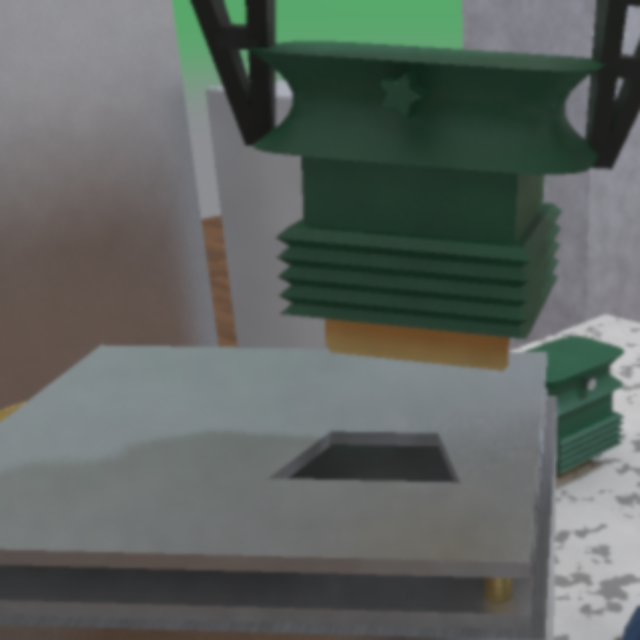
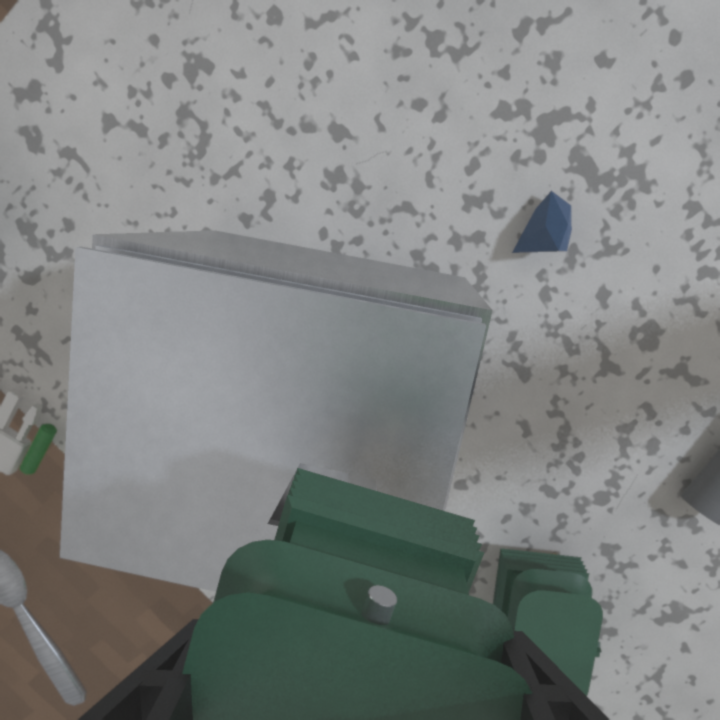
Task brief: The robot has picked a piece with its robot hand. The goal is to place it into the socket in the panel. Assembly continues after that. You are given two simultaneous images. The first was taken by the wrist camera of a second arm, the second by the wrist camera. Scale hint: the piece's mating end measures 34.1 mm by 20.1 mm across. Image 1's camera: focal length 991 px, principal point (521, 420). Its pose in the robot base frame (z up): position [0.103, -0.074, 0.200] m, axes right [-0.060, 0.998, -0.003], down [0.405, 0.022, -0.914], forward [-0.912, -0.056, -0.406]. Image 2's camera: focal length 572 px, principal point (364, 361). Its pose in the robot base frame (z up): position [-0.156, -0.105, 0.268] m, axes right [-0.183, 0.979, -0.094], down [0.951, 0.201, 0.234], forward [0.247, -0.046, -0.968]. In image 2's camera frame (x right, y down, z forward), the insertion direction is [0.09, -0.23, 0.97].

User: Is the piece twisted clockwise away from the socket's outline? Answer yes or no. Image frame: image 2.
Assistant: Yes
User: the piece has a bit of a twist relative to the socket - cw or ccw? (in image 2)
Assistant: cw
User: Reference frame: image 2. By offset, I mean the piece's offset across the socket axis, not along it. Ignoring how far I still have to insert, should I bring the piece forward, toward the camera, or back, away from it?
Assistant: I should bring it back.
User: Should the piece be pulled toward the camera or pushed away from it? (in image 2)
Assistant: pushed
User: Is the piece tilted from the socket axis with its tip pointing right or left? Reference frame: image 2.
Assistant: left
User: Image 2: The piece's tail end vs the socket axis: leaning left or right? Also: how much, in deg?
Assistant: 3° right
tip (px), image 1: (429, 344)
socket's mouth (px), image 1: (374, 455)
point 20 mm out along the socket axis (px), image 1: (368, 360)
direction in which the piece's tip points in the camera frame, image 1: [-0.05, 0.91, 0.41]
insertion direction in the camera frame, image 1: [0.00, 0.91, 0.41]
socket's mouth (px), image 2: (331, 504)
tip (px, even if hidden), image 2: (364, 543)
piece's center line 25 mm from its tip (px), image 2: (359, 607)
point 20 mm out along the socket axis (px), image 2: (320, 540)
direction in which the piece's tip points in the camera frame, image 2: [0.04, -0.24, 0.97]
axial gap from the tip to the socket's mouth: 22.2 mm
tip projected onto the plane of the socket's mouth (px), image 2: (371, 502)
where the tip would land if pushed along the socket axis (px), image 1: (433, 449)
